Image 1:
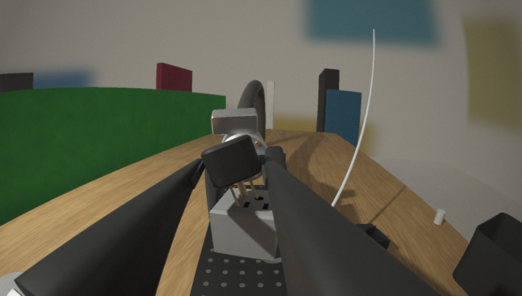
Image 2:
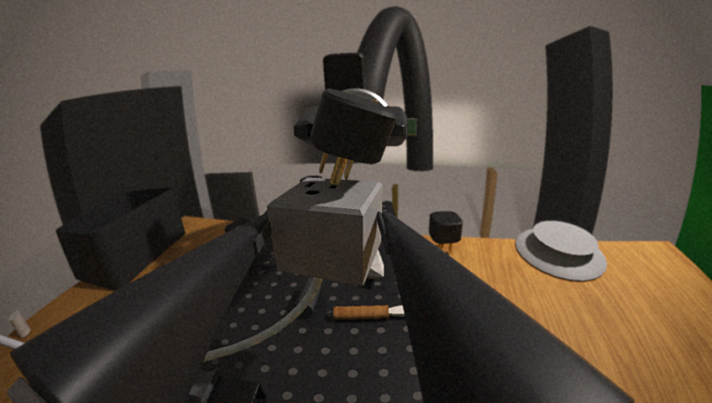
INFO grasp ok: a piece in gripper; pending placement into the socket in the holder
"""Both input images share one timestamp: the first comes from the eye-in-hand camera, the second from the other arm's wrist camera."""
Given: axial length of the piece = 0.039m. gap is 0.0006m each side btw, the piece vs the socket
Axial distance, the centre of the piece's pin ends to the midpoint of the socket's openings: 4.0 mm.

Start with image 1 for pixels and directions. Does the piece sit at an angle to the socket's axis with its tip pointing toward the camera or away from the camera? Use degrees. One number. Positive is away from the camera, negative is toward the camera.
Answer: -5
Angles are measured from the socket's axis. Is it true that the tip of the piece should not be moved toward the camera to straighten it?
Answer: Yes
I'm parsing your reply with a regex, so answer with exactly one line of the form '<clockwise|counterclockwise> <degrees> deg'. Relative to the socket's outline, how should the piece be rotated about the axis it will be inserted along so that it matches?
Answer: clockwise 24 deg
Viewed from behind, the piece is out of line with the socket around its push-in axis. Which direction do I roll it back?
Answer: Clockwise
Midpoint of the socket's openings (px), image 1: (257, 202)
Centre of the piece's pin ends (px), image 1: (246, 198)
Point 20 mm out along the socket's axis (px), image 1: (257, 174)
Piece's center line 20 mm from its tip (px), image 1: (235, 170)
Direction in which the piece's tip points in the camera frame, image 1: [0.35, 0.93, 0.13]
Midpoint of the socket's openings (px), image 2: (317, 188)
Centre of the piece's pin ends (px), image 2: (333, 178)
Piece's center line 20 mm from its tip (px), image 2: (346, 139)
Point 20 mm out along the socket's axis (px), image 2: (315, 146)
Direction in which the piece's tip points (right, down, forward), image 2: [-0.31, 0.84, 0.45]
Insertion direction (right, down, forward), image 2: [0.03, 0.93, 0.38]
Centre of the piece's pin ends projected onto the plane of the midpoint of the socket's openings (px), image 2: (333, 186)
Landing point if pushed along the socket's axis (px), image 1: (246, 204)
